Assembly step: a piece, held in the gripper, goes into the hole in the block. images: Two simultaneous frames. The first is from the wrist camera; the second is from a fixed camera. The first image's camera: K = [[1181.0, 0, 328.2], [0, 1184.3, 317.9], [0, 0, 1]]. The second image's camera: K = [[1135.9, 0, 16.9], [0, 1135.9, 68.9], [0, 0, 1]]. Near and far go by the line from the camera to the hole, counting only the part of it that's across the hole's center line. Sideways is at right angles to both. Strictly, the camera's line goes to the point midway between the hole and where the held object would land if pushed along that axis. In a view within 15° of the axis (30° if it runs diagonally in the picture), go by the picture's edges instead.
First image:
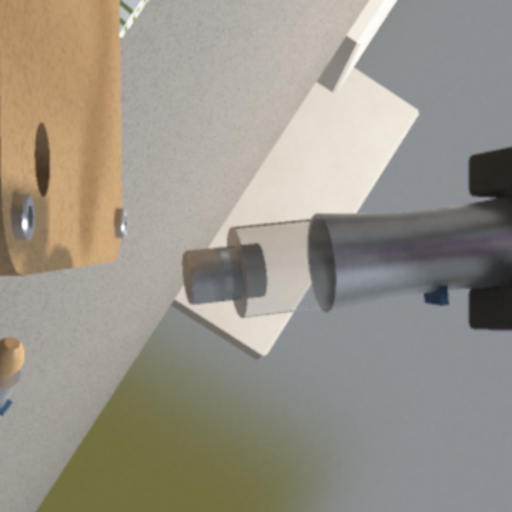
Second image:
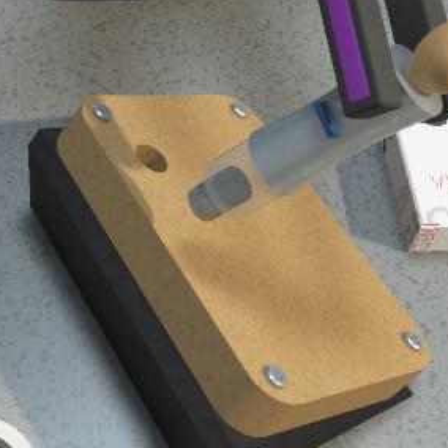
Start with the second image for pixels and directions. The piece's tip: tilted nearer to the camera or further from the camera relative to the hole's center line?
further
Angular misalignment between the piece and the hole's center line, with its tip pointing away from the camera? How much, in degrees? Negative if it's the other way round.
2
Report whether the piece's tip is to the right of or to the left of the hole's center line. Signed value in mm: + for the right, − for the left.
12.5
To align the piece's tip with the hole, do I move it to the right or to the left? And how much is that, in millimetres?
12.5 mm left
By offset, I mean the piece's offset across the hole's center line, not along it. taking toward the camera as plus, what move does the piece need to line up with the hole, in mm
-21.8 mm
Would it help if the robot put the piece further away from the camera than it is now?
Yes
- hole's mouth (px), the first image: (42, 159)
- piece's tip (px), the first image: (187, 278)
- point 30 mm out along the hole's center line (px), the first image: (336, 160)
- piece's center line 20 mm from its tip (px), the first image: (343, 260)
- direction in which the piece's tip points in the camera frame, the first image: [-0.95, 0.12, -0.27]
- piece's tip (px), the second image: (200, 205)
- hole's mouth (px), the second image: (151, 158)
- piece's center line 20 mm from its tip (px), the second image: (287, 154)
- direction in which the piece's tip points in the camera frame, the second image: [-0.63, 0.50, 0.60]
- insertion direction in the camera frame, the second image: [-0.46, 0.70, 0.54]
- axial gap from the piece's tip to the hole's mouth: 12.7 mm
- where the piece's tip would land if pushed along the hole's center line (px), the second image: (162, 249)
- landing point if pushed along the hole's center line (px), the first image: (81, 278)
